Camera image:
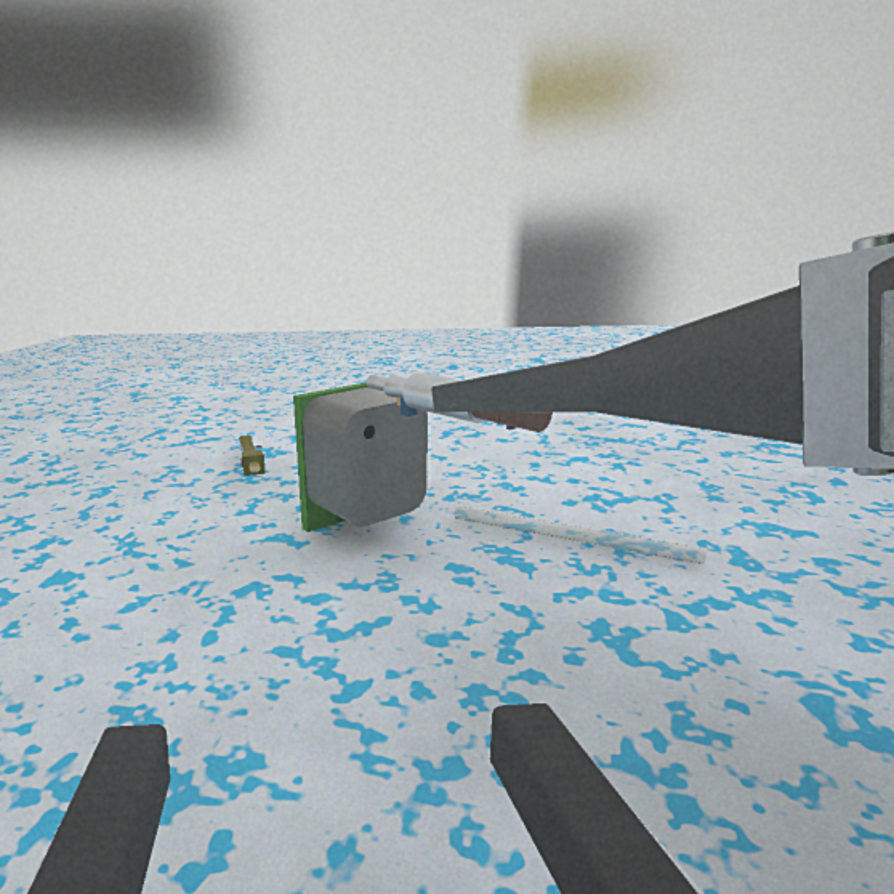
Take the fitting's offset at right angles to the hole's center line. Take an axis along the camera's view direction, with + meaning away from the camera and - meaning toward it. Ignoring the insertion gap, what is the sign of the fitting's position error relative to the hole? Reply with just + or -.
-
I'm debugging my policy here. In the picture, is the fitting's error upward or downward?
Upward
